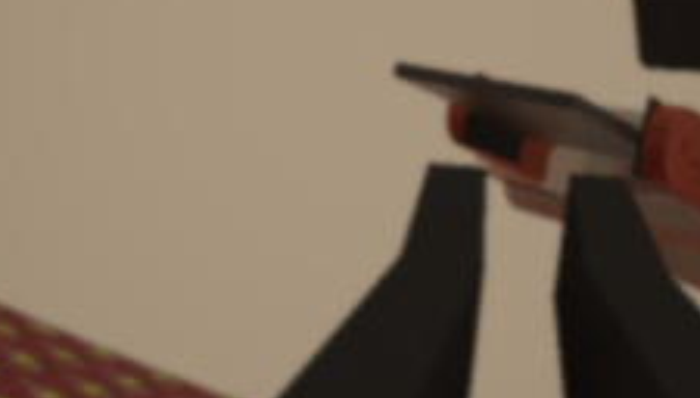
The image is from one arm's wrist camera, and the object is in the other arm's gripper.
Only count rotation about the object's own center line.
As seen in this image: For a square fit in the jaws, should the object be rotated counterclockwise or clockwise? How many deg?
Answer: Counterclockwise, 1.6°

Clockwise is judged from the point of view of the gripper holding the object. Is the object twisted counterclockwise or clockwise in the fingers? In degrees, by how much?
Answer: Counterclockwise, 1.6°

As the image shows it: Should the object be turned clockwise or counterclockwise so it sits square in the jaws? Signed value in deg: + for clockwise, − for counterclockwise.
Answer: -1.6
